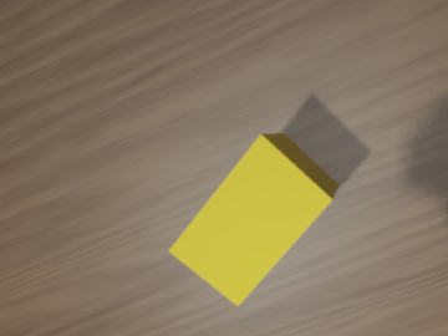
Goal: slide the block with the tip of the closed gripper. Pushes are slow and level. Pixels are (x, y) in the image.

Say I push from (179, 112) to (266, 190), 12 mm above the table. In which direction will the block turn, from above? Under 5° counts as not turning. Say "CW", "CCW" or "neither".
CW
